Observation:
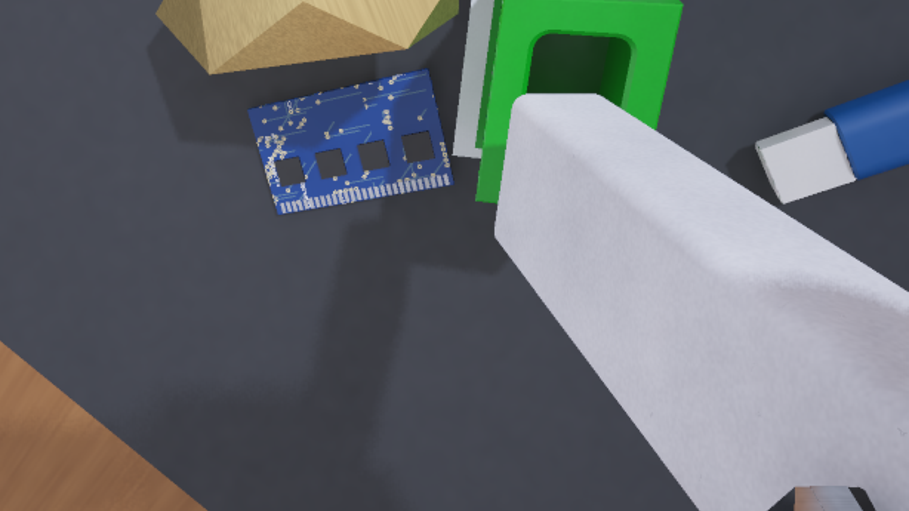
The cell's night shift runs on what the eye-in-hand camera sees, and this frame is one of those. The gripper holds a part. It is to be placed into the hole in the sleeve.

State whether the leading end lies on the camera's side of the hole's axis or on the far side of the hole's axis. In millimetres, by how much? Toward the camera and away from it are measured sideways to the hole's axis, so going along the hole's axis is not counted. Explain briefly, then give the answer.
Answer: Leading end at [547, 169], hole at [571, 110]
Gap along the axis ≈ 27.1 mm
Pushed straight in, it lands at [544, 128]
Its miss has a component of 14.3 px away from the camera
Scale that way ≈ 4.29 px/mm
Offset = 14.3 / 4.29 = 3.3 mm
Answer: Far side, 3.3 mm

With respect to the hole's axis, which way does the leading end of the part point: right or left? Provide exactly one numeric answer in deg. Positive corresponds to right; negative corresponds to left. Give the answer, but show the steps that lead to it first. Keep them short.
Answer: Leading end at [547, 169]
50 mm back along its center line: [671, 288]
If it were straight, that would be at [554, 284]
The difference has a component of 117.1 px right
At about 7.44 px/mm, that's 117.1 / 7.44 = 15.7 mm
Its rear end leans asin(15.7 / 50) = 18° that way, so its leading end points left
Answer: -18

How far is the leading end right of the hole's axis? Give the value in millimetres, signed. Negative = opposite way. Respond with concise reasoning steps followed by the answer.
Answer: Leading end at [547, 169], hole at [571, 110]
Gap along the axis ≈ 27.1 mm
Pushed straight in, it lands at [544, 128]
Its miss has a component of 28.9 px left
Scale that way ≈ 4.86 px/mm
Offset = 28.9 / 4.86 = 5.9 mm
Answer: -5.9
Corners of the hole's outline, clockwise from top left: [535, 33], [635, 39], [606, 185], [513, 175]
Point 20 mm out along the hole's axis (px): [576, 138]
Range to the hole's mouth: 21.3 cm
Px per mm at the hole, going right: 4.9
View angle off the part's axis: 29°
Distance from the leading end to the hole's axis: 6.8 mm
